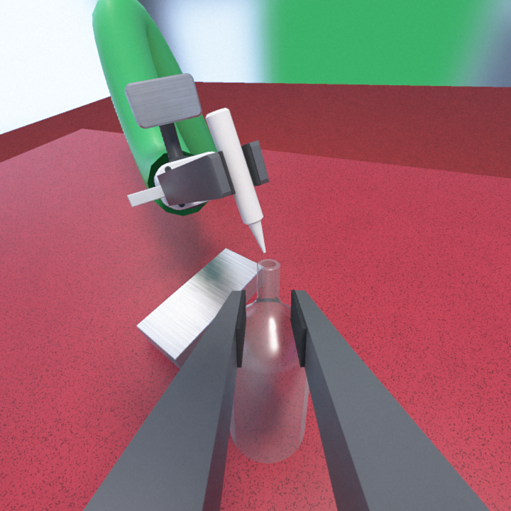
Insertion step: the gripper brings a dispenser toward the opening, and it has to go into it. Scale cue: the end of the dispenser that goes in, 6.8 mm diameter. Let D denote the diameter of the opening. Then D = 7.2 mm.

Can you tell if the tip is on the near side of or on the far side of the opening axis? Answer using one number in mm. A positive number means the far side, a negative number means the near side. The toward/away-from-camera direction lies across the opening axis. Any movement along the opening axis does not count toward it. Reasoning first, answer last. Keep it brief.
Tip at (264, 252), opening at (268, 264)
Gap along the axis ≈ 2.1 mm
Pushed straight in, it lands at (264, 255)
Its miss has a component of 8.1 px to the far side
Scale that way ≈ 0.89 px/mm
Offset = 8.1 / 0.89 = 9.1 mm
=> 9.1
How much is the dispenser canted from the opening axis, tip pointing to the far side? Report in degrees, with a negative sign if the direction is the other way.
3
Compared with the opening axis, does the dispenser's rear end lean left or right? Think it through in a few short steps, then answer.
Tip at (264, 252)
50 mm back along its center line: (230, 153)
If it were straight, that would be at (264, 147)
The difference has a component of 33.6 px left
At about 2.31 px/mm, that's 33.6 / 2.31 = 14.5 mm
Its rear end leans asin(14.5 / 50) = 17° that way, so its tip points right
=> Left
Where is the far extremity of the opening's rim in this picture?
(268, 260)
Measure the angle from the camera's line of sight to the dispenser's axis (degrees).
64
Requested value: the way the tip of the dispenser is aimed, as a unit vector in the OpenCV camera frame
[0.30, 0.85, 0.44]
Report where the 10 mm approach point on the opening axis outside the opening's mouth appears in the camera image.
(268, 245)
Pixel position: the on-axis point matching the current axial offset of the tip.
(268, 260)
